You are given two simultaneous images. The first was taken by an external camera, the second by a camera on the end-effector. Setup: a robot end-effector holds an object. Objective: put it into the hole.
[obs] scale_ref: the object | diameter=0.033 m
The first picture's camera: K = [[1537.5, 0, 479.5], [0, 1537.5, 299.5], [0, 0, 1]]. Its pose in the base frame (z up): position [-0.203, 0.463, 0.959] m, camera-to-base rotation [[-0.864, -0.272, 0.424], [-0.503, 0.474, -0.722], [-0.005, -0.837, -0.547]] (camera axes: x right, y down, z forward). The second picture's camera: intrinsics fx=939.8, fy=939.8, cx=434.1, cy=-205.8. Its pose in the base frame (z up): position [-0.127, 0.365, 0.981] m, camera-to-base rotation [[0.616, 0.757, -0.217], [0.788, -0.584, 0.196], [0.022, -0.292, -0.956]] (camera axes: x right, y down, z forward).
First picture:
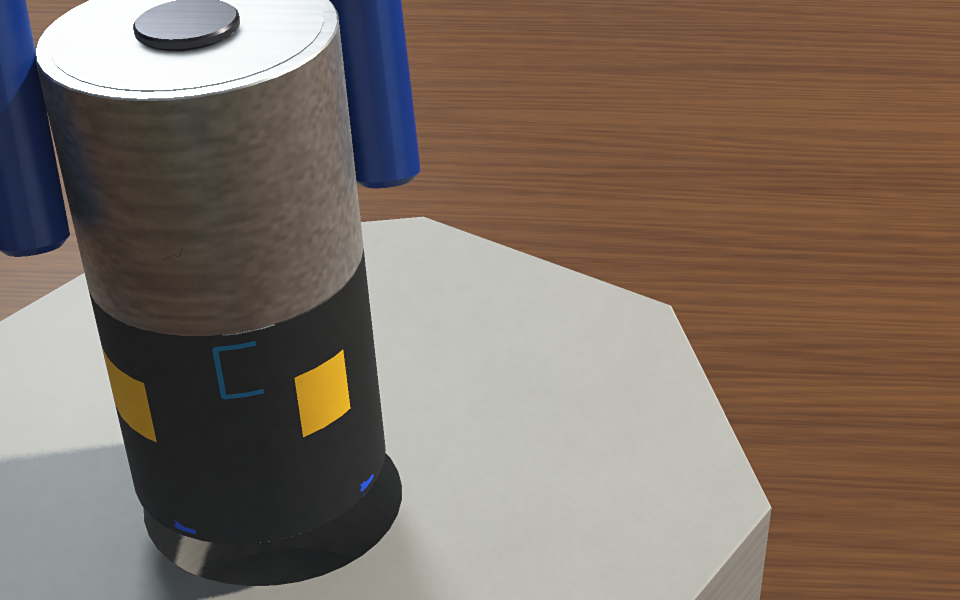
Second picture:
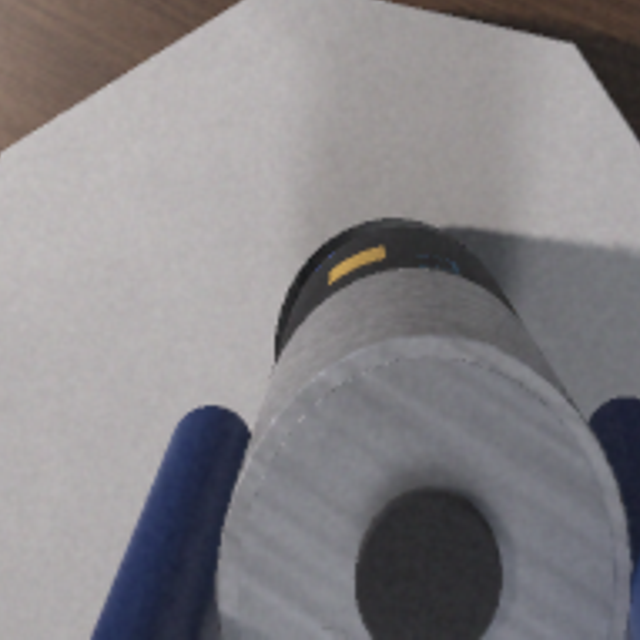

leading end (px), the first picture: [260, 459]
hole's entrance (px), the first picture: [273, 496]
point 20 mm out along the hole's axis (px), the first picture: [261, 375]
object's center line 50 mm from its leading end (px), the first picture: [202, 119]
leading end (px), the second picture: [400, 353]
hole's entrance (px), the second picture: [391, 345]
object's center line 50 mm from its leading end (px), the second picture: [420, 509]
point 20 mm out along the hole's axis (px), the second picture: [388, 387]
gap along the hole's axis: 7.1 mm
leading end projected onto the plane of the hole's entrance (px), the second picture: [401, 340]
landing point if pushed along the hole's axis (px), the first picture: [265, 501]
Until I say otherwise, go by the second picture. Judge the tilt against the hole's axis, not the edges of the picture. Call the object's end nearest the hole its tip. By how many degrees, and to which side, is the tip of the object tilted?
3° to the left
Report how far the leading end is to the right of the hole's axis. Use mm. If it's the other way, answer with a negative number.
1.4
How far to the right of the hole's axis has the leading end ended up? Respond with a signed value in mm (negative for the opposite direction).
1.4
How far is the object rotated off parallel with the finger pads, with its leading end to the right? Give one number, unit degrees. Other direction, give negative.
-4
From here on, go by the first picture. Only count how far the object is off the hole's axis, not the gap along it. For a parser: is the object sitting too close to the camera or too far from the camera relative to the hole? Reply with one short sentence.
It is too close to the camera.
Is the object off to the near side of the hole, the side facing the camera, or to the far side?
near
